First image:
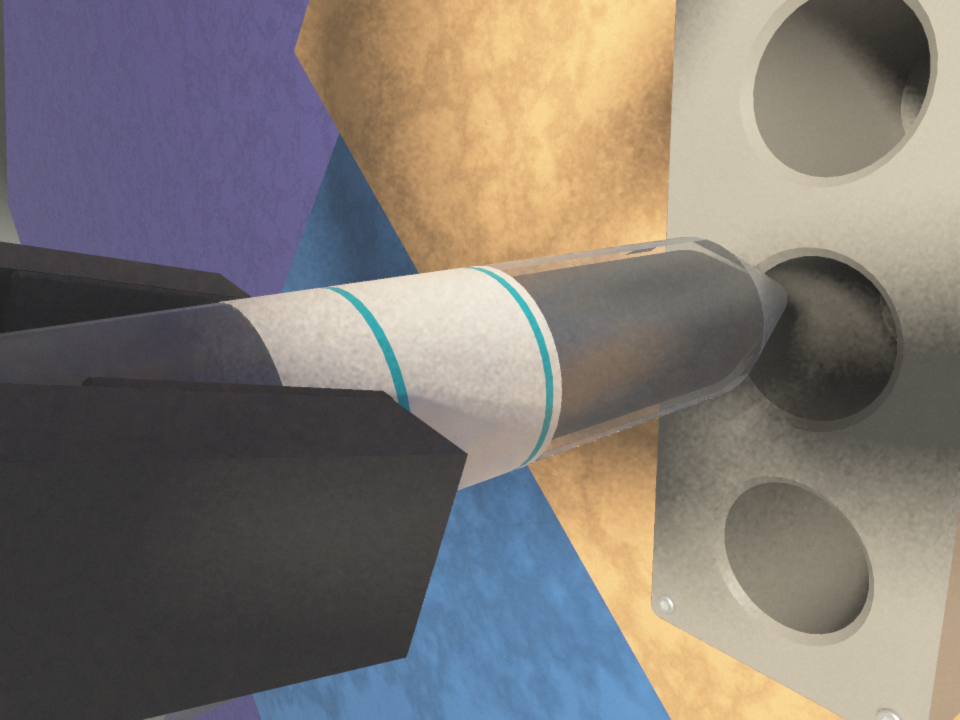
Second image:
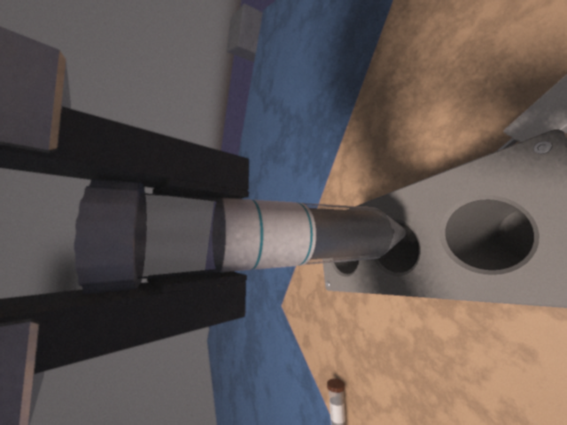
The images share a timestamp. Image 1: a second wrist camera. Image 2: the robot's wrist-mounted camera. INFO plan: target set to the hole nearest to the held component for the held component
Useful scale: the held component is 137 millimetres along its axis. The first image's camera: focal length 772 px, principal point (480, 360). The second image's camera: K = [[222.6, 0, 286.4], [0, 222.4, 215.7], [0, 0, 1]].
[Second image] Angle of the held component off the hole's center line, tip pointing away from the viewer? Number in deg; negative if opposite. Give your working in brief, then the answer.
Tip at (400, 232)
50 mm back along its center line: (331, 233)
If it were straight, that would be at (331, 232)
The difference has a component of 0.8 px away from the viewer
At about 1.36 px/mm, that's 0.8 / 1.36 = 0.6 mm
Its tail end leans asin(0.6 / 50) = 1° that way, so its tip points toward the viewer
Final answer: -1
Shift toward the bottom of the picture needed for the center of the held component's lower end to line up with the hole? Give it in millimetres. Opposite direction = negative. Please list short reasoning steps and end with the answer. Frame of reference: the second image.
Tip at (400, 232), hole at (392, 247)
Gap along the axis ≈ 0.2 mm
Pushed straight in, it lands at (400, 232)
Its miss has a component of 14.4 px toward the top of the picture
Scale that way ≈ 1.71 px/mm
Offset = 14.4 / 1.71 = 8.4 mm
Final answer: 8.4
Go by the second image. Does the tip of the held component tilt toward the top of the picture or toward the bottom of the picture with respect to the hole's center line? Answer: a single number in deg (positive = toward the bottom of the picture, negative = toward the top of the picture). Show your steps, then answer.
Tip at (400, 232)
50 mm back along its center line: (331, 233)
If it were straight, that would be at (331, 232)
The difference has a component of 1.3 px toward the bottom of the picture
At about 2.11 px/mm, that's 1.3 / 2.11 = 0.6 mm
Its tail end leans asin(0.6 / 50) = 1° that way, so its tip points toward the top of the picture
Final answer: -1
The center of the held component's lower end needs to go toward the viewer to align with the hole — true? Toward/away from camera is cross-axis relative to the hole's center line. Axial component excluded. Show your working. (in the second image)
The second image: tip at (400, 232), hole at (392, 247)
The first image: tip at (770, 298), hole at (805, 341)
Let g be the gap along the axis, d the offset away from the second image's camera, and s the offset downward in the second image
s ≈ -8.4 mm
In the second image it looks -4.8 mm out along the axis: 0.6 g + 0.8 d + 0.04 s = -4.8
In the first image it looks -9.4 mm across the axis (down is positive): 0.84 d + 0.54 s = -9.4
Solving: g = 0.3 mm, d = -5.8 mm
Final answer: No
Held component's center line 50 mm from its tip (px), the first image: (583, 345)
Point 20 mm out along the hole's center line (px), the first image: (742, 359)
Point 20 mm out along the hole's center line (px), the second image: (368, 247)
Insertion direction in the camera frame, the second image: [0.88, 0.04, 0.47]
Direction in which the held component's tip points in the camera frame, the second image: [0.89, 0.03, 0.46]
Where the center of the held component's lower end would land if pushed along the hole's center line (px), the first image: (770, 298)
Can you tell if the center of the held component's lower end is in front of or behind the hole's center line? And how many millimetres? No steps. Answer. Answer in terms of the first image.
Behind, 4.5 mm
